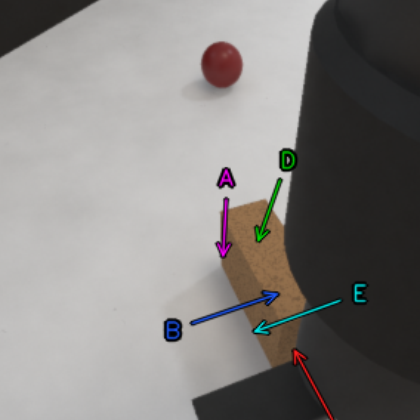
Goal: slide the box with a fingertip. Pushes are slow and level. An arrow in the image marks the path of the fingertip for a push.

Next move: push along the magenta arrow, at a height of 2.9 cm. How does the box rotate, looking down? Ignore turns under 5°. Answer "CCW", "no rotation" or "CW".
CCW
